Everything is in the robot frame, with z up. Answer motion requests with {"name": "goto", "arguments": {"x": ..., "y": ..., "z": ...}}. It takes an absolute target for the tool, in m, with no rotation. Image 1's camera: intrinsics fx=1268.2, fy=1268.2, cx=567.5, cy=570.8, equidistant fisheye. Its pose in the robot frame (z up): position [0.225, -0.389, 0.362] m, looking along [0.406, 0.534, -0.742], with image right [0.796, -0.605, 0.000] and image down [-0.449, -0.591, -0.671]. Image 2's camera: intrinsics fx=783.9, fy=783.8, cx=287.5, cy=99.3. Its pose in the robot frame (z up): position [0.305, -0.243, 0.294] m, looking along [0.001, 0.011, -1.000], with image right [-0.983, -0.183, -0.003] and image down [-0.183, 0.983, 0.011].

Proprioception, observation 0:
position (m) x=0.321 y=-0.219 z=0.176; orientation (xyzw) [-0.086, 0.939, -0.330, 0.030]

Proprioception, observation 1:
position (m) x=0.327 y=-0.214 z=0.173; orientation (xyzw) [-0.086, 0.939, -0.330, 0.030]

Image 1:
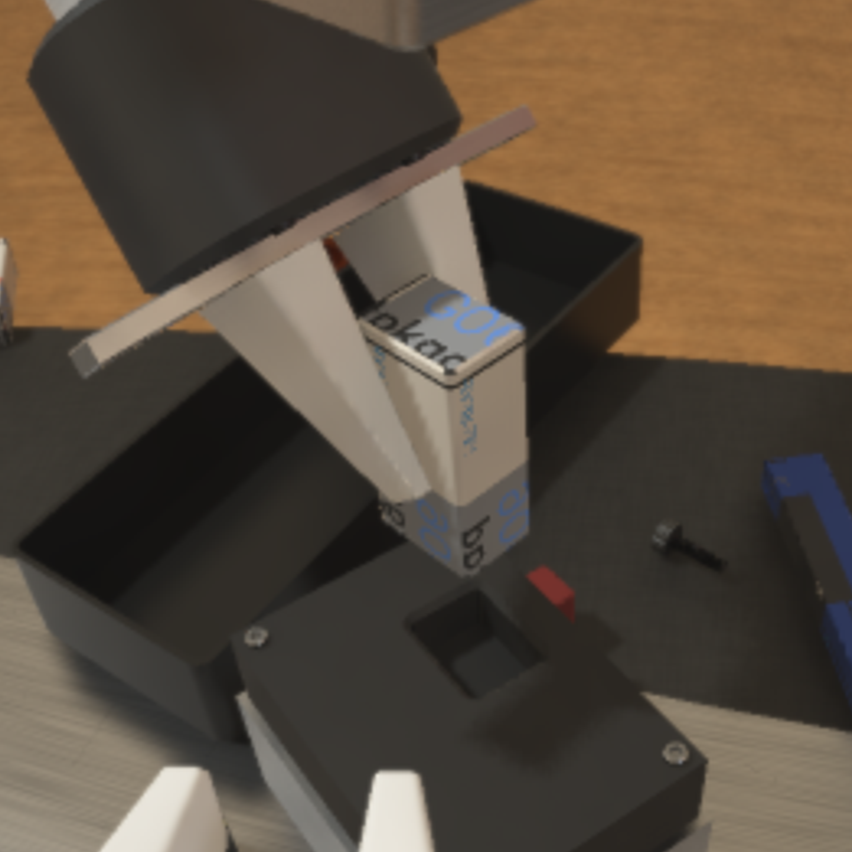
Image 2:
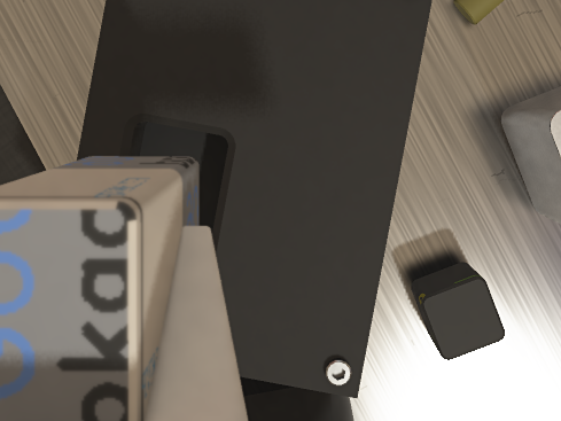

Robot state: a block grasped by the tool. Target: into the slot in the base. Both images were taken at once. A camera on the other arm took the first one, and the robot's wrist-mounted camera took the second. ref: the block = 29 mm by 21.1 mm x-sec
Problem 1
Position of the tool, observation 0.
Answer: x=0.321 y=-0.219 z=0.176
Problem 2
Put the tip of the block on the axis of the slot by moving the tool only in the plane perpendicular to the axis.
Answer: {"name": "goto", "arguments": {"x": 0.328, "y": -0.217, "z": 0.173}}
